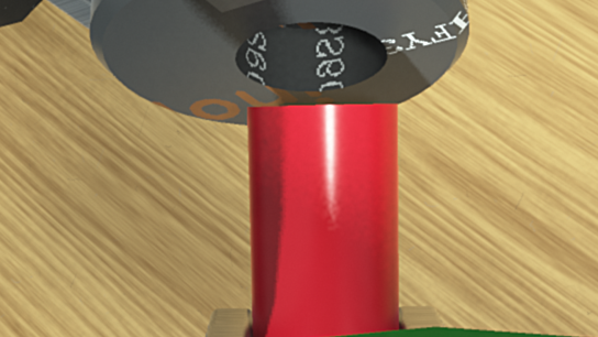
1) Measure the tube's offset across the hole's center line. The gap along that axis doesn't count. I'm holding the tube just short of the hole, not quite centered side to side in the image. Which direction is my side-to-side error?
Rightward.
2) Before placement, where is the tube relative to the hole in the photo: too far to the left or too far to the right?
It's too far to the right.
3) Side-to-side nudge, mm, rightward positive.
-2 mm
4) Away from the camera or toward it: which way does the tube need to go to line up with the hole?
toward
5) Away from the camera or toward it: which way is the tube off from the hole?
away
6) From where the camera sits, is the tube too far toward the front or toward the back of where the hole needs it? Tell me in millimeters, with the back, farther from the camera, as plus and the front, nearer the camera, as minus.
+2 mm
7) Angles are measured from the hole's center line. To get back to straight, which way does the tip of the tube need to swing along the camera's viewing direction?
Away from the camera
